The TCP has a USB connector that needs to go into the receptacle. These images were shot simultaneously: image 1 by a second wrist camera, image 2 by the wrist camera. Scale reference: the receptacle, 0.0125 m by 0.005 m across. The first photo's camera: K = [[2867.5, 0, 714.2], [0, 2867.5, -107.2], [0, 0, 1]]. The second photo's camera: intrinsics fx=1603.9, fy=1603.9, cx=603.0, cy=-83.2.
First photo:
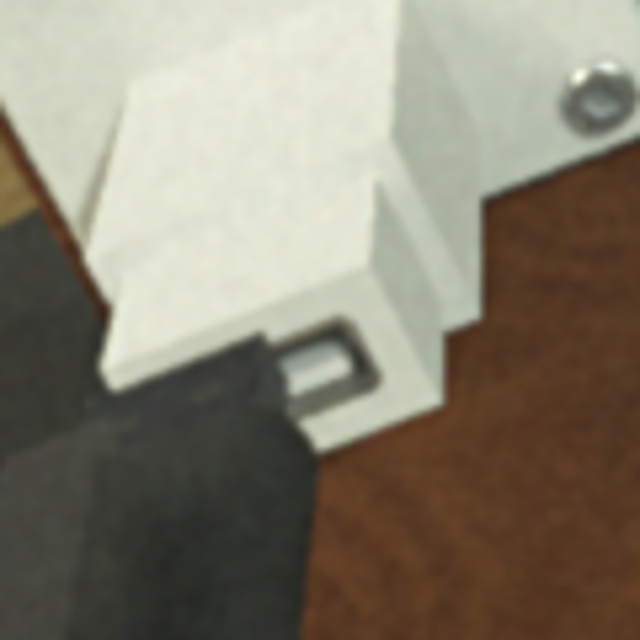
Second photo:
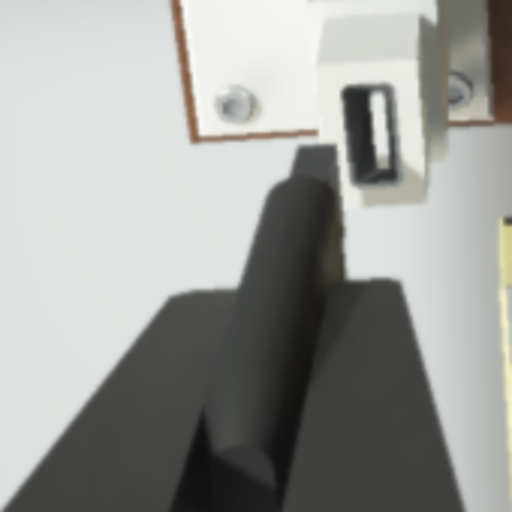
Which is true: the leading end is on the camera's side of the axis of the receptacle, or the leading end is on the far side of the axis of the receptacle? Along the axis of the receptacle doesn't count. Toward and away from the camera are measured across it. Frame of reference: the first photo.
Camera's side

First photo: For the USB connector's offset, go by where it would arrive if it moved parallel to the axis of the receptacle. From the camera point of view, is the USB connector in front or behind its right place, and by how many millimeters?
In front, 3.1 mm

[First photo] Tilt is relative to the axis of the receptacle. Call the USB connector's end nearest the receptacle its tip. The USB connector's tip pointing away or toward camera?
away

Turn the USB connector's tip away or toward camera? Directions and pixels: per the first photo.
toward
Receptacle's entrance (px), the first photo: (272, 386)
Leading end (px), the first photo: (191, 392)
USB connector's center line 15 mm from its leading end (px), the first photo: (165, 520)
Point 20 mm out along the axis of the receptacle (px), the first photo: (250, 564)
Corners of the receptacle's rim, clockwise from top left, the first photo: (169, 391), (343, 321), (375, 381), (202, 450)
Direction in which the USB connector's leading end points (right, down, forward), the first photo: [-0.07, -0.33, 0.94]
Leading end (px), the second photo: (322, 189)
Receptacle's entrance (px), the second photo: (372, 136)
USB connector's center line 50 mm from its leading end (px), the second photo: (246, 500)
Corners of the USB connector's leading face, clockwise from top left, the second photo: (296, 143), (337, 141), (346, 235), (307, 236)
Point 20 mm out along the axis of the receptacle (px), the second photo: (361, 230)
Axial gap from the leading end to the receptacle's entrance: 7.0 mm
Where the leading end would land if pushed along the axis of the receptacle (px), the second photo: (327, 158)
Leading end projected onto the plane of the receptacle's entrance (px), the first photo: (201, 335)

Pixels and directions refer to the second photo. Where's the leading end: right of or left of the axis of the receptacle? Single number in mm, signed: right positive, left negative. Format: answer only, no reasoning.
-4.8

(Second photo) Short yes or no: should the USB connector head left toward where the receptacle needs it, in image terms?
No
